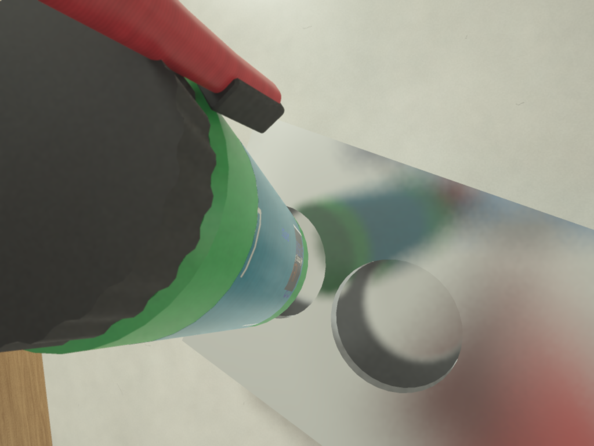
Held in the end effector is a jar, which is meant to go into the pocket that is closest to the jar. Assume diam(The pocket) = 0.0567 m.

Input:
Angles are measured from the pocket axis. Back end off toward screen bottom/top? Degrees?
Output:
Toward screen top, 9°
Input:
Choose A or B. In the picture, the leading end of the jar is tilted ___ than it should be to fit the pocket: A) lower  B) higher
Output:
A
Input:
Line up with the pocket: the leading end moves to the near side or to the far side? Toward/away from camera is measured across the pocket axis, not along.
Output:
Far side
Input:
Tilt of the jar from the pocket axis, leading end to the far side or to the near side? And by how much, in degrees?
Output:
Far side, 21°
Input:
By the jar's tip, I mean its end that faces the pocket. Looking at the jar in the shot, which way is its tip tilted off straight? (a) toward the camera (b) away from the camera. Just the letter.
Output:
b
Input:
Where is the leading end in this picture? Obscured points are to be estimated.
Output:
(243, 259)
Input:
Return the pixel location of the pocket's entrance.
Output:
(273, 261)
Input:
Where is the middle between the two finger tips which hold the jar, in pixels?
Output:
(156, 214)
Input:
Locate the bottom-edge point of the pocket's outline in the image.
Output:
(281, 318)
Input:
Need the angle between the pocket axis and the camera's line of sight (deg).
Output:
32°
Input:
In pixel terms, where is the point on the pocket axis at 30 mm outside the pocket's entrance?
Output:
(237, 266)
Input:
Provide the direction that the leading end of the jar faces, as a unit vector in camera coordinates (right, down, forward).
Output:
[0.15, 0.21, 0.97]
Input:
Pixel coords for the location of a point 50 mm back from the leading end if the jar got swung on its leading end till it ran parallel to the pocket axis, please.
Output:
(148, 271)
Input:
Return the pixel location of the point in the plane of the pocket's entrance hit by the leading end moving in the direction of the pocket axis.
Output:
(283, 254)
